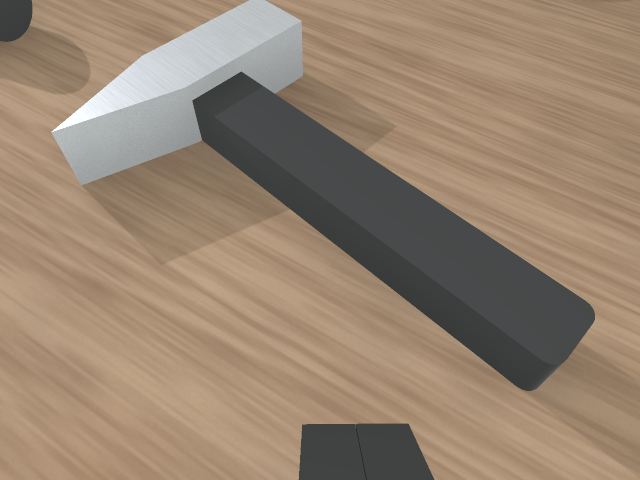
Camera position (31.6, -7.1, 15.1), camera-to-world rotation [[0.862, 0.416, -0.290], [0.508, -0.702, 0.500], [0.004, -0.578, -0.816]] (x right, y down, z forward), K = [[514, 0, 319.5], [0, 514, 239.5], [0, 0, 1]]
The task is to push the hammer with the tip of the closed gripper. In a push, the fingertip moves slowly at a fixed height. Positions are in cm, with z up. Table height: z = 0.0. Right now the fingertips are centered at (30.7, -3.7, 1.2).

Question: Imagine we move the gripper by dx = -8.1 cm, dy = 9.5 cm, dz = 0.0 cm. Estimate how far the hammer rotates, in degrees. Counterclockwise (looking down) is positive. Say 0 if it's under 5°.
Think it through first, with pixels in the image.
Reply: The push goes from (355, 442) to (289, 117).
In the image, it goes mostly up.
The center of mass is at (217, 89).
The push's line passes right of the center of mass.
Pushing up, right of the center of mass, turns it counterclockwise.
Answer: 34

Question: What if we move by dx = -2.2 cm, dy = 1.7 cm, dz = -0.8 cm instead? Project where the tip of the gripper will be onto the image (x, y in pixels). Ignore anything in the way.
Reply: (314, 357)

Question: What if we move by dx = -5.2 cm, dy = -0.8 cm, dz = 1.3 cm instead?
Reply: (167, 350)
